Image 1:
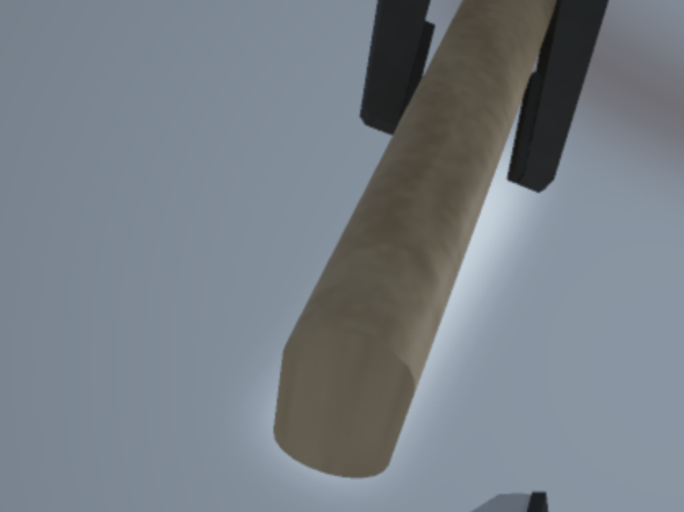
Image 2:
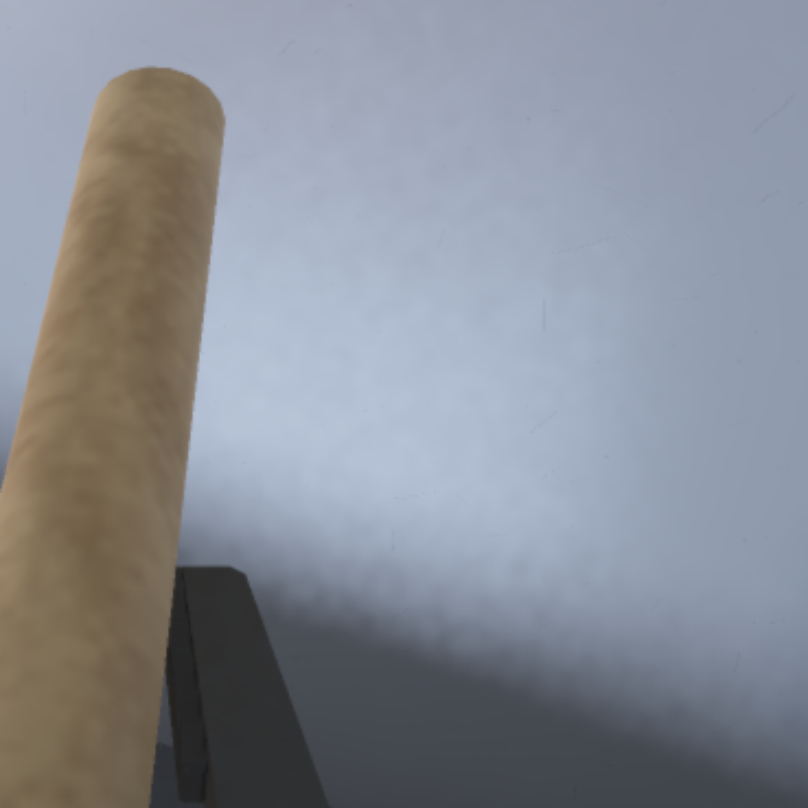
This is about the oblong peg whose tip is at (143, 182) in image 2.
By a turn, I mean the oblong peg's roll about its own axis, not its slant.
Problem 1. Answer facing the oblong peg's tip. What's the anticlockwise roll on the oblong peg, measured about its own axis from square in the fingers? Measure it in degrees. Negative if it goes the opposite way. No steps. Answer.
8
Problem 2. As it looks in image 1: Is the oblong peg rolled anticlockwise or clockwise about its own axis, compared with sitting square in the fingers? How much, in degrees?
8° anticlockwise
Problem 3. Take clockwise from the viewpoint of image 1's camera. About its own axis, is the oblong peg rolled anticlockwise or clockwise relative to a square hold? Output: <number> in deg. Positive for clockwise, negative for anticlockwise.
-8
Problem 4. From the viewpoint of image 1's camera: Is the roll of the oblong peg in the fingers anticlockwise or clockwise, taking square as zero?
Anticlockwise
